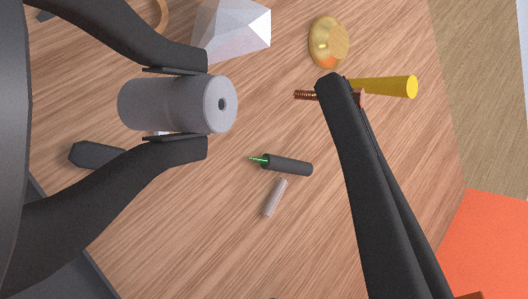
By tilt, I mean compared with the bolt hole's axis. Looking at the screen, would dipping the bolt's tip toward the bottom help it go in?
Yes
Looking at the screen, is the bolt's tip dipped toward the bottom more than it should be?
No
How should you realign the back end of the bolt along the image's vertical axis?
Tilt it up
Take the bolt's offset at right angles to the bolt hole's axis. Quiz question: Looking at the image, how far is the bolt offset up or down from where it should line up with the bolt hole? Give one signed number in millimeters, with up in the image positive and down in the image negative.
+2.7 mm
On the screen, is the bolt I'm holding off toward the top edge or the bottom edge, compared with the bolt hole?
top
